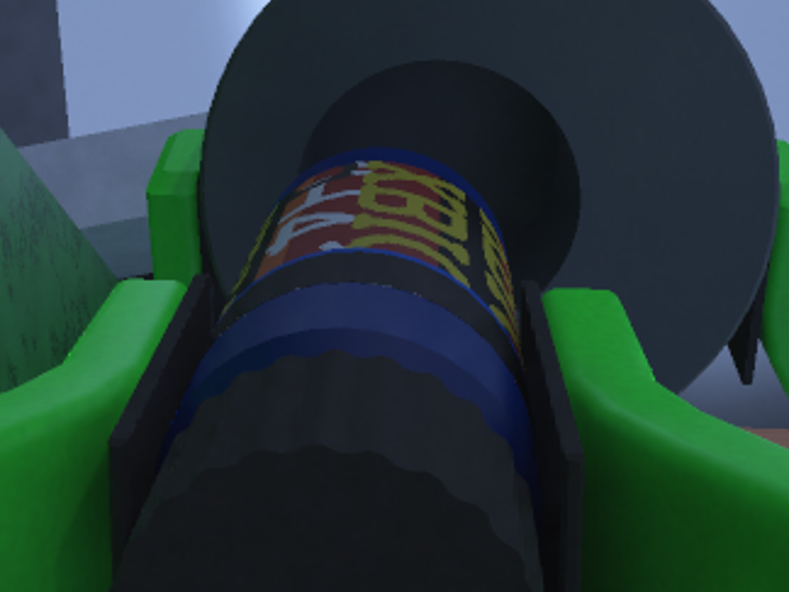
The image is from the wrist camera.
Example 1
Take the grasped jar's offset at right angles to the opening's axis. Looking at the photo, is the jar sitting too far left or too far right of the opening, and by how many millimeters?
Too far left, 6.2 mm

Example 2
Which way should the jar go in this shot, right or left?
It should go right.

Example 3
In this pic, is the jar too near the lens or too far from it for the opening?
Too far
